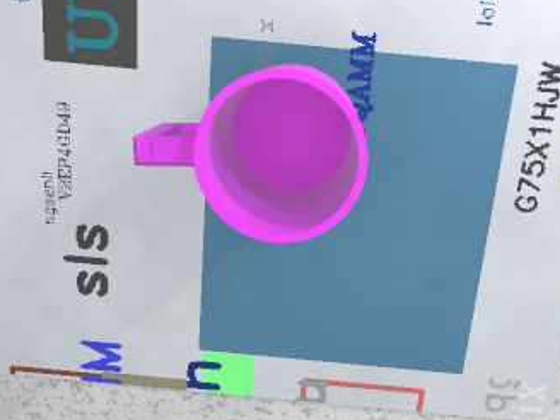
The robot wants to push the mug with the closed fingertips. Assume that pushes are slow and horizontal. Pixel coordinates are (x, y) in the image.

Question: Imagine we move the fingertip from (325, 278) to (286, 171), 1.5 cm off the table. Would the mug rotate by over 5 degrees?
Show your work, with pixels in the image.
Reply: In the image, it goes mostly up.
The center of mass is at (273, 141). Projected to the push's height, it's at (277, 135).
The push's line passes through the center of mass.
Pushing up, through the center of mass, slides it with almost no turn.
Answer: No.
